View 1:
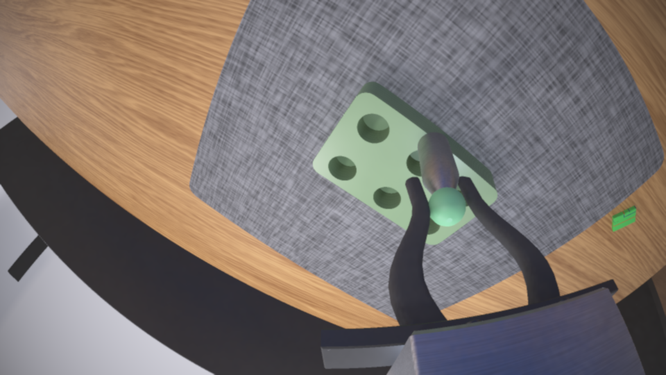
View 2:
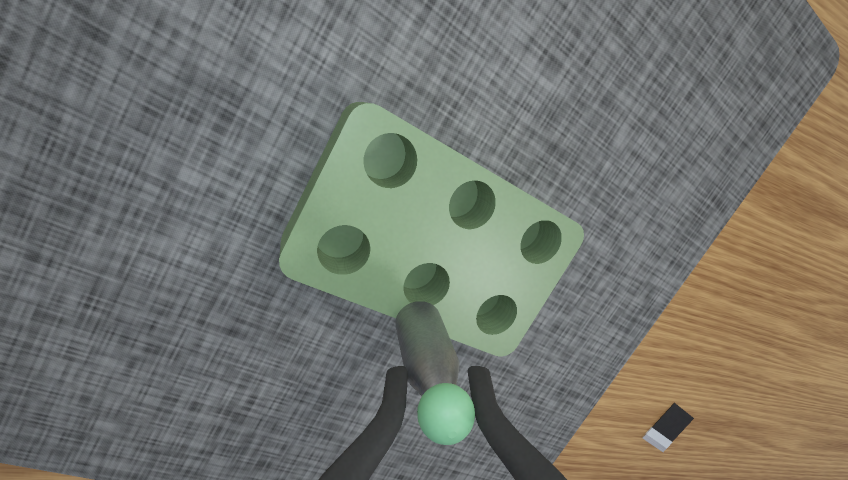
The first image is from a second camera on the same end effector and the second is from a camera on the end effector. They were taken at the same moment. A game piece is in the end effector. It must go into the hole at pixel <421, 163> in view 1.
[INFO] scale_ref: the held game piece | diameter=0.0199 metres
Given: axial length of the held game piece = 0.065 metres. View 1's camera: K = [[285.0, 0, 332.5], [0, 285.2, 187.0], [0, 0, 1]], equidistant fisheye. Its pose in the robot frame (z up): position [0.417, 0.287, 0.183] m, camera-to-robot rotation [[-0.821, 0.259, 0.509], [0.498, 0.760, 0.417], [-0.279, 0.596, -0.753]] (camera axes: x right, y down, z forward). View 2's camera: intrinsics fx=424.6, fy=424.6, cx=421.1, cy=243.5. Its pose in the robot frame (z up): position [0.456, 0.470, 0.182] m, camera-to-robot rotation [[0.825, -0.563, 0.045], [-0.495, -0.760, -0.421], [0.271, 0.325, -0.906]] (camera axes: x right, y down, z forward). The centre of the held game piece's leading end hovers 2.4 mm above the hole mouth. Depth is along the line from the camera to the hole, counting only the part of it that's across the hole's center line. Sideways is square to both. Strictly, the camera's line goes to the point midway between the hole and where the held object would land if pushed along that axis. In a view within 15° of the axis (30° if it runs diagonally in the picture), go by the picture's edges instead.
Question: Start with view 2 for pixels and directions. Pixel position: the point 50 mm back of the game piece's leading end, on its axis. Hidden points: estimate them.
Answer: (442, 400)
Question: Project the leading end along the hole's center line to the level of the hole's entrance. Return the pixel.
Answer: (416, 318)
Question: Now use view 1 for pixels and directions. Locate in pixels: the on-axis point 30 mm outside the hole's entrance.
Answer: (420, 191)
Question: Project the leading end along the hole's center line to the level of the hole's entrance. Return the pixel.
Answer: (433, 144)
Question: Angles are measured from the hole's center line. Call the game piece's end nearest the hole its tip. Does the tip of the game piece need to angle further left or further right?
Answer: Further right
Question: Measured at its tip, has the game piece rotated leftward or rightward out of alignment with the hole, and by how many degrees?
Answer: Leftward, 6°
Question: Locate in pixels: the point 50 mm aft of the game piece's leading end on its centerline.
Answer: (445, 198)
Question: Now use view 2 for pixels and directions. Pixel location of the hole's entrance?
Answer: (426, 285)
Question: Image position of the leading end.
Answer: (418, 321)
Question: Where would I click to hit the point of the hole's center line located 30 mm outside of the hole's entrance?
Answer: (450, 319)
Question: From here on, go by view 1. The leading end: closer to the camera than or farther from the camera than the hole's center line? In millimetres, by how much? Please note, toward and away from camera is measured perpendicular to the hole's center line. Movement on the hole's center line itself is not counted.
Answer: Closer, 14 mm
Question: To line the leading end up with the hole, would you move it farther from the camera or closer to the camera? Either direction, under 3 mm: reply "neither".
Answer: Farther
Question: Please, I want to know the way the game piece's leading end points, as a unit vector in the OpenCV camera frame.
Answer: [0.17, -0.61, 0.78]
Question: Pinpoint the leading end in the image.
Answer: (433, 146)
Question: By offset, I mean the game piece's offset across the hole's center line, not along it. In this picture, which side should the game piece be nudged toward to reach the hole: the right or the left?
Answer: It should be nudged toward the left.
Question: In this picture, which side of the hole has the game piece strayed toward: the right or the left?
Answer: It has strayed toward the right.
